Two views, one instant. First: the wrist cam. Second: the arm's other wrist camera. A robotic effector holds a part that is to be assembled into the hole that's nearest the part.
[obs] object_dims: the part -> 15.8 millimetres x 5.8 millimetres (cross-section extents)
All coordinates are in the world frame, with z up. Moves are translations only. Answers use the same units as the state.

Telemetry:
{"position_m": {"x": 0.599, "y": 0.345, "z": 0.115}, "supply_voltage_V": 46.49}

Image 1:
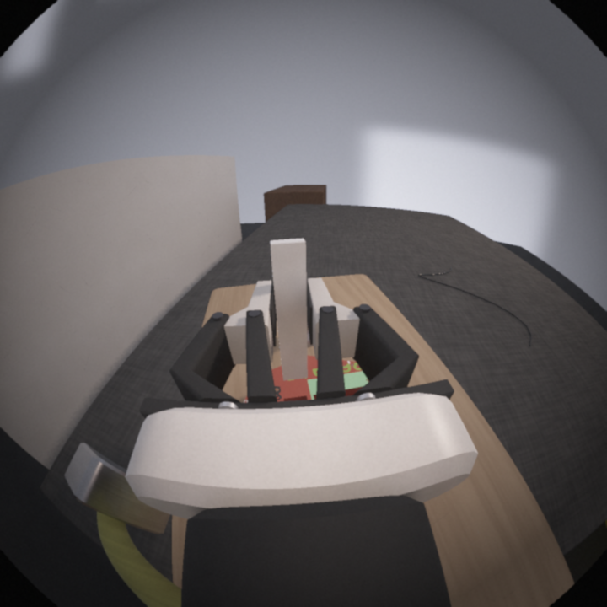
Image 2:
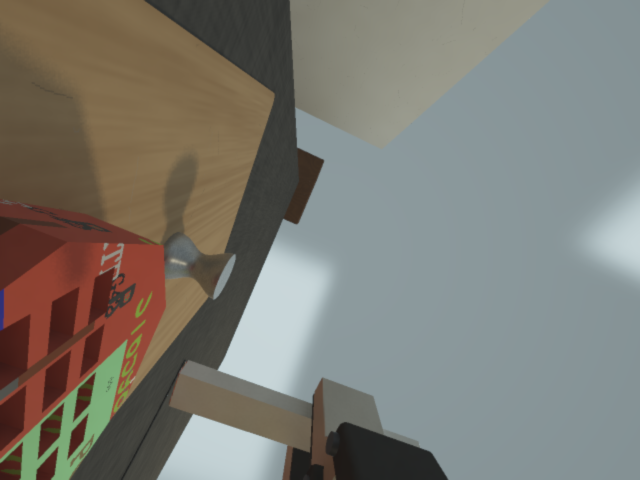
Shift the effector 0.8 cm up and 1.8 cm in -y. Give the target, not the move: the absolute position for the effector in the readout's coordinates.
{"x": 0.599, "y": 0.327, "z": 0.123}
